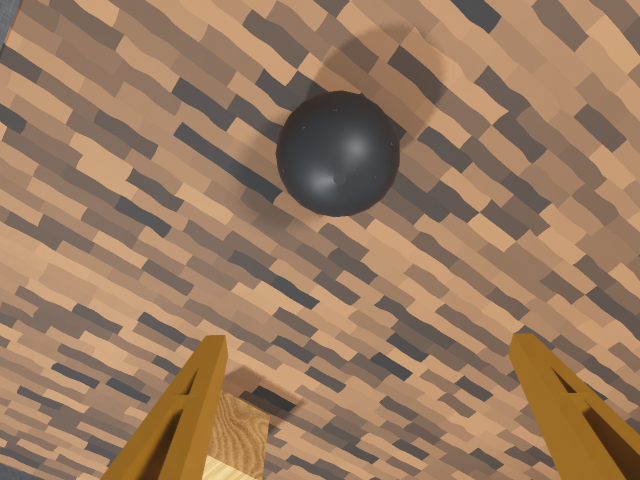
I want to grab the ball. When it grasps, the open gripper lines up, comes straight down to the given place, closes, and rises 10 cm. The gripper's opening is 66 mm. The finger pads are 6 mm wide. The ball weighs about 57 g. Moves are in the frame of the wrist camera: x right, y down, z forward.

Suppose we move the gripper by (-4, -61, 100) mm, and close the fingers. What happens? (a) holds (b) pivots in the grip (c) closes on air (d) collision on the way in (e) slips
a

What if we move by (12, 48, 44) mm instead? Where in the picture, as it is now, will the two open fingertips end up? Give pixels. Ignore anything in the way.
(289, 460) and (491, 460)

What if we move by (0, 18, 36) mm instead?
(249, 378) and (463, 377)
